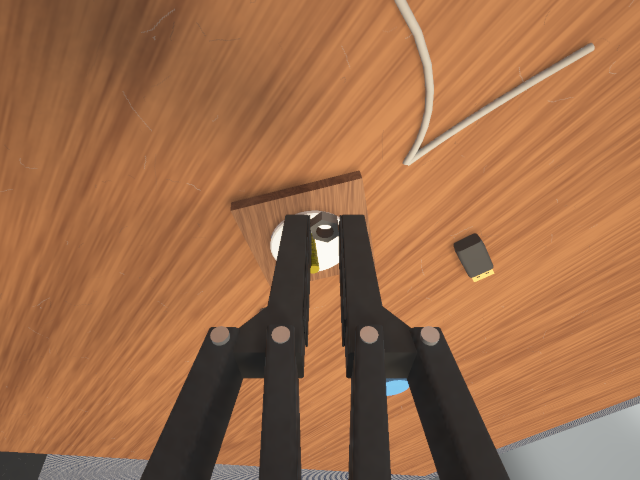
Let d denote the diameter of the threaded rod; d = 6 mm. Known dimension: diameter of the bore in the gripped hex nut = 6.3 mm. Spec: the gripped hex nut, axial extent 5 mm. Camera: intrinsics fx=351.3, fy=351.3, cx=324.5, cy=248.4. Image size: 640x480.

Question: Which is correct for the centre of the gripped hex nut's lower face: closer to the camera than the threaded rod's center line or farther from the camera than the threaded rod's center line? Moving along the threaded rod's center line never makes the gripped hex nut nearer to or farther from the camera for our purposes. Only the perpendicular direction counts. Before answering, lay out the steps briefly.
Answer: Leading end at [325, 222], threaded rod at [313, 269]
Gap along the axis ≈ 14.7 mm
Pushed straight on, it lands at [320, 198]
Its miss has a component of 68.8 px closer to the camera
Scale that way ≈ 1.65 px/mm
Offset = 68.8 / 1.65 = 41.7 mm
Answer: Closer
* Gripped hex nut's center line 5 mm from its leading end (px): [324, 231]
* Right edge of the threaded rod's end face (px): [319, 268]
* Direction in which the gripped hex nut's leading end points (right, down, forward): [0.01, -0.69, 0.72]
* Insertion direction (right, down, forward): [-0.13, -0.70, 0.70]
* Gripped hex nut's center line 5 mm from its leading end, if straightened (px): [326, 231]
